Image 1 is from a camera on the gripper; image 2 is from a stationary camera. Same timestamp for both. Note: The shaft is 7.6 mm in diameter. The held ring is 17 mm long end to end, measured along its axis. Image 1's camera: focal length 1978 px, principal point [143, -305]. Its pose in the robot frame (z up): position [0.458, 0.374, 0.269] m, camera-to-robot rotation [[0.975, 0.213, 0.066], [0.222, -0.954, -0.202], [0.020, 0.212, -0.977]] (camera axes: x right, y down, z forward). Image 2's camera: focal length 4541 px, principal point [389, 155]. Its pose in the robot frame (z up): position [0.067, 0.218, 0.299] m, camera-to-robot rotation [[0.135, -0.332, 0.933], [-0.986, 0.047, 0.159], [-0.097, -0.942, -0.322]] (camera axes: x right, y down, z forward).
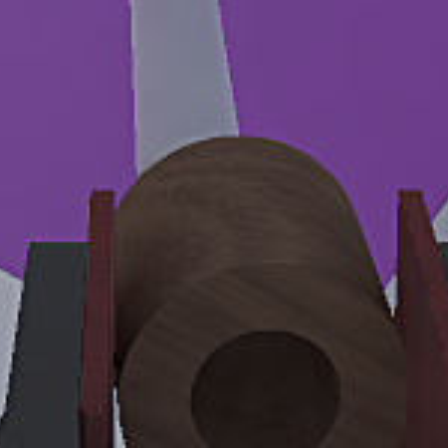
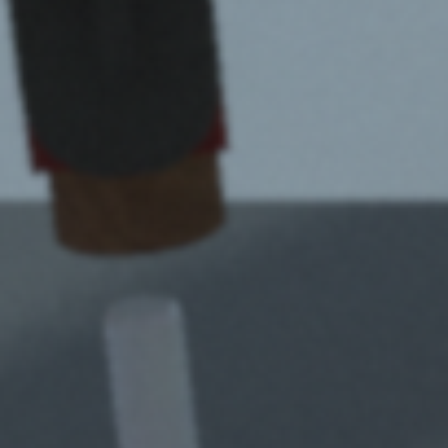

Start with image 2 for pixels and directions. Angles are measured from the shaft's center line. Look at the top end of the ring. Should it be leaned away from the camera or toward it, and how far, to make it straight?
Toward the camera, 3 degrees
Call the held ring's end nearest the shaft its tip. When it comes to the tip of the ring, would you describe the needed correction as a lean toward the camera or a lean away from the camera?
Away
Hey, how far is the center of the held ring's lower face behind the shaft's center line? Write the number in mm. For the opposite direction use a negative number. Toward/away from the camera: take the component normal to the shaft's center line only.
+2.4
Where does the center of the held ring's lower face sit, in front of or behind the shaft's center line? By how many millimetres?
behind, 2.4 mm
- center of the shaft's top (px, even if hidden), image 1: [192, 192]
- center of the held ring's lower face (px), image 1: [233, 253]
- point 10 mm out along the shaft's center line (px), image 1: [199, 263]
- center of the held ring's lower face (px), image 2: [141, 230]
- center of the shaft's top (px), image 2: [141, 306]
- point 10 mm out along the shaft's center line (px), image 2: [129, 212]
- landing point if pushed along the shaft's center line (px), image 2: [149, 297]
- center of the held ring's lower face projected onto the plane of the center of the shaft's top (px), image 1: [226, 203]
